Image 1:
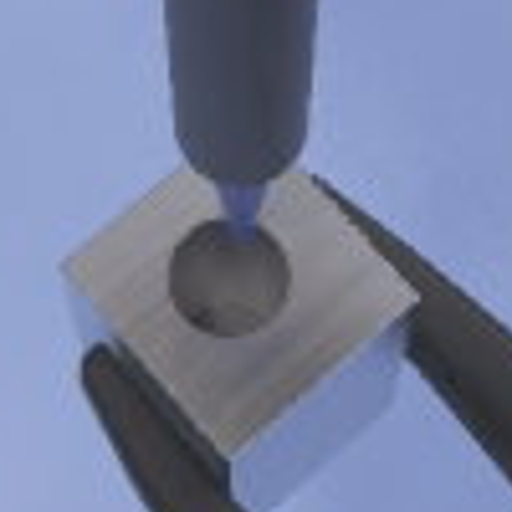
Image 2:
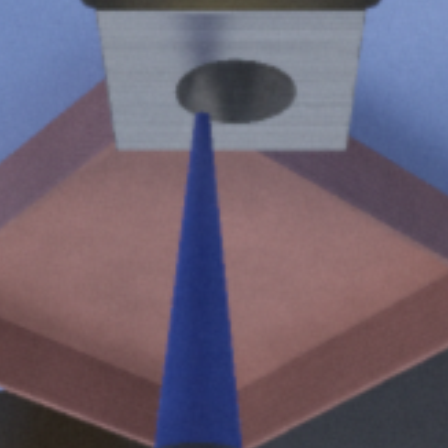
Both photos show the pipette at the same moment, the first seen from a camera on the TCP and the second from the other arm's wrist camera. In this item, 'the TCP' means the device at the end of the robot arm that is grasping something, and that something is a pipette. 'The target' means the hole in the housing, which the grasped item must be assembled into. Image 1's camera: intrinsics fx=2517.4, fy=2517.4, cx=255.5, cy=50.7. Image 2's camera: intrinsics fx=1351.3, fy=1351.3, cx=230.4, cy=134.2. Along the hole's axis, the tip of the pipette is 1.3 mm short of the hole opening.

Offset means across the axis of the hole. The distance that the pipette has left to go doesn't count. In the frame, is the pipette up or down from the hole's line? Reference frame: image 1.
It's up from the line in the frame.
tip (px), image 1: (241, 236)
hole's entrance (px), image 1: (228, 276)
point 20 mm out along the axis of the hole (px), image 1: (227, 213)
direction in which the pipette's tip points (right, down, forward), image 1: [0.00, 0.34, 0.94]
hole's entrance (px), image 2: (235, 92)
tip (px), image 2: (202, 115)
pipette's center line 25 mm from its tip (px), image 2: (199, 385)
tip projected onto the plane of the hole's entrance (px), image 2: (202, 103)
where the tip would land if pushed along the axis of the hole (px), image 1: (241, 240)
